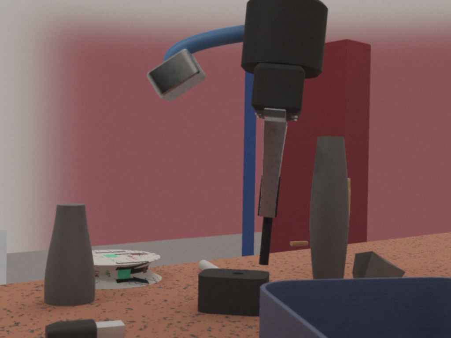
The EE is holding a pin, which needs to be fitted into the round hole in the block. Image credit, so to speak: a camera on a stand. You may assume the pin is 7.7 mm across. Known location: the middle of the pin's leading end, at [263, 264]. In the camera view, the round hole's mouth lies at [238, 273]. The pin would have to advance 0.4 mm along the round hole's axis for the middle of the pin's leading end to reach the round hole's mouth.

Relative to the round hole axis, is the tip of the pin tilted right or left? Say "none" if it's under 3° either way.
left
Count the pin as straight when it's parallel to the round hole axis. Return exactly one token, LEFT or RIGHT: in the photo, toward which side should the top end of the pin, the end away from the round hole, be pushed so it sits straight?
LEFT
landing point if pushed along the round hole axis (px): [263, 265]
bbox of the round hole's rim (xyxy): [232, 272, 243, 274]
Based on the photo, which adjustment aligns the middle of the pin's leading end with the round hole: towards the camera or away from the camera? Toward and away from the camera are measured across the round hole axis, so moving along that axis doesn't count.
towards
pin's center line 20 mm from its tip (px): [265, 239]
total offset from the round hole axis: 44.8 mm
